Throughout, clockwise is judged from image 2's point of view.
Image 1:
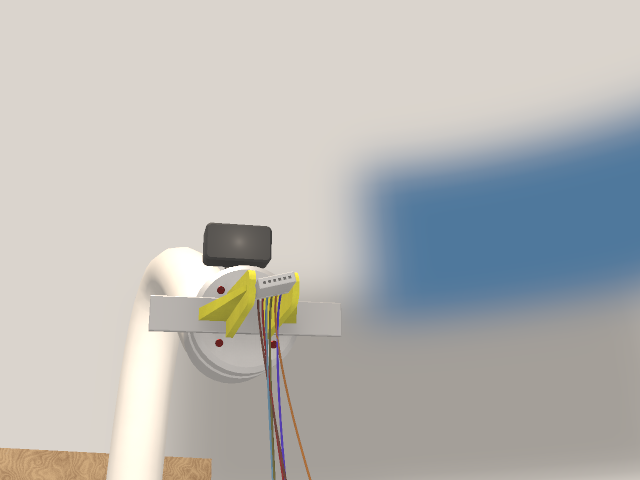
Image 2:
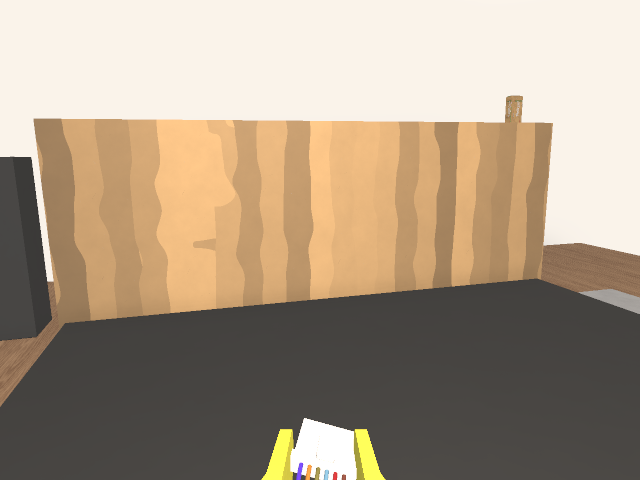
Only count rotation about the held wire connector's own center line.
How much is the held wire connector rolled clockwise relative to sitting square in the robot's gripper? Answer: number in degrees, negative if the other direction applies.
14
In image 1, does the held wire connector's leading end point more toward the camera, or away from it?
toward
